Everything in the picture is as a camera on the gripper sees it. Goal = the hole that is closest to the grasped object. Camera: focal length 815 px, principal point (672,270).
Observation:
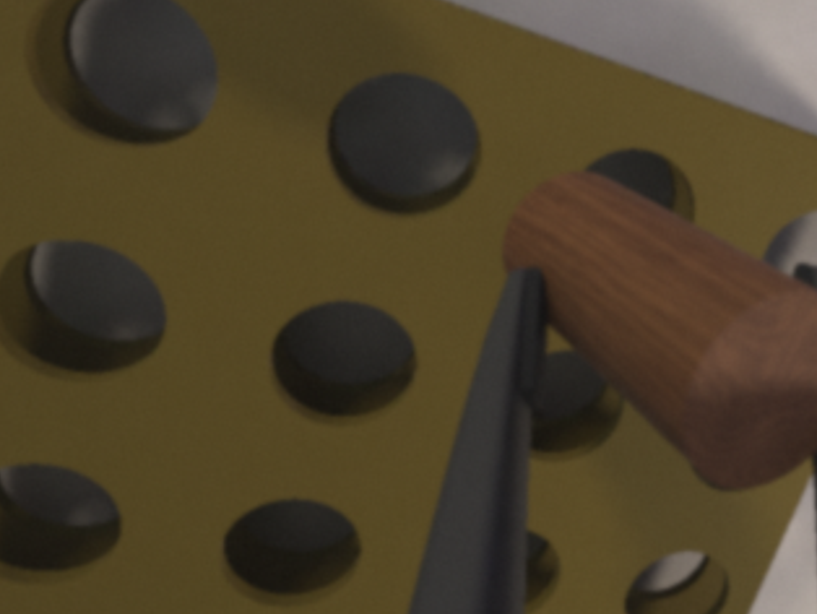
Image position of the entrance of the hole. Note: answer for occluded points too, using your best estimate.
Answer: (631,215)
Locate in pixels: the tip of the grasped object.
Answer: (573,244)
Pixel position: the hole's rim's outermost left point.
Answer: (564,220)
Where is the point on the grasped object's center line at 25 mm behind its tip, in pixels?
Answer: (636,290)
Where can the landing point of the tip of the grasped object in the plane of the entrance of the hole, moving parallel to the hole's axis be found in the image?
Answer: (556,211)
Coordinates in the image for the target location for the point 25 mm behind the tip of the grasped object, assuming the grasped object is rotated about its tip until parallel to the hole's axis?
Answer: (597,291)
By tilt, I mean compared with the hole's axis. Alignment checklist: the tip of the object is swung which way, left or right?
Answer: left
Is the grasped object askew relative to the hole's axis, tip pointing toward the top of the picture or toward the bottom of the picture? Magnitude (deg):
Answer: 2° up
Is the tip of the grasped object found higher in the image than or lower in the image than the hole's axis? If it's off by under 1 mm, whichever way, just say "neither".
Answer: Higher
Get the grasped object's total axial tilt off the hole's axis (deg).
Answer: 15
